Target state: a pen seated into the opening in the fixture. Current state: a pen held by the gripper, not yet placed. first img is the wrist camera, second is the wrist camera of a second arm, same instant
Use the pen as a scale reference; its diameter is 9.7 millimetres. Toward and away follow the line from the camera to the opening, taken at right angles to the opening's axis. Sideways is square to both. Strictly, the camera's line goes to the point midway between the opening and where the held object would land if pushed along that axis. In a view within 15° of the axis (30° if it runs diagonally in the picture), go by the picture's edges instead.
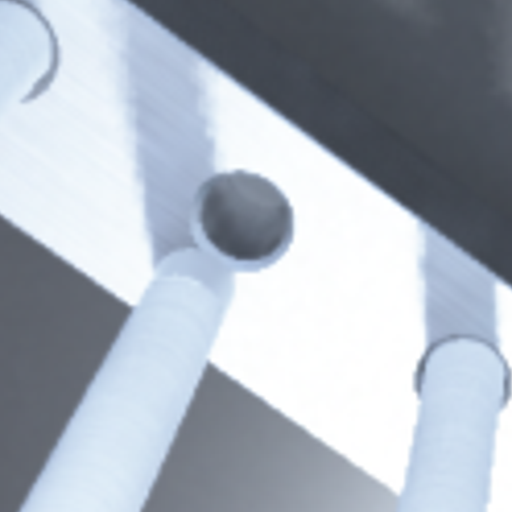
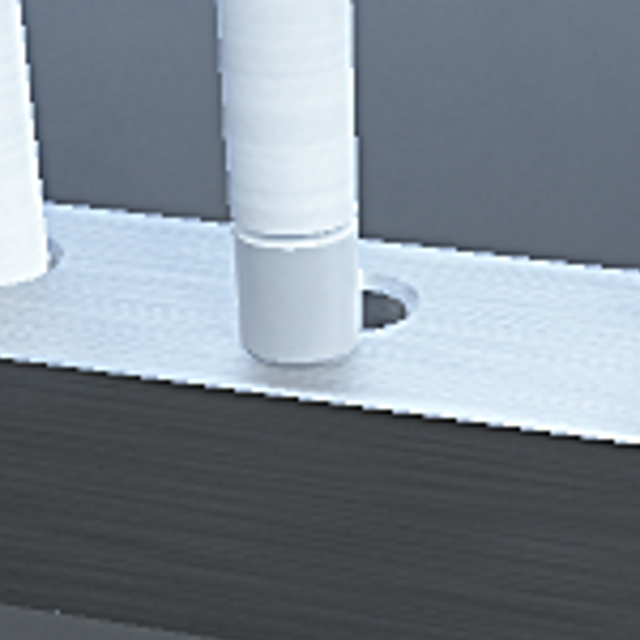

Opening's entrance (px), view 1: [242, 222]
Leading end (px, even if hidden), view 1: [195, 285]
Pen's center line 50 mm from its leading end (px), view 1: [104, 466]
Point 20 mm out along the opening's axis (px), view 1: [213, 282]
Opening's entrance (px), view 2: [344, 301]
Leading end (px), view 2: [300, 348]
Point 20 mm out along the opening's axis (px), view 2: [335, 52]
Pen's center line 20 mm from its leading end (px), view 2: [287, 92]
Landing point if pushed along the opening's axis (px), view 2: [300, 350]
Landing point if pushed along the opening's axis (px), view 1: [195, 284]
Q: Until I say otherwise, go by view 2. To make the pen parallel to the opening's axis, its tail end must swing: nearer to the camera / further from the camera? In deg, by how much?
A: 0 degrees
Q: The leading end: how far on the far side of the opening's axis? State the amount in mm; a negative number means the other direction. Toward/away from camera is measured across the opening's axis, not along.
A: -9
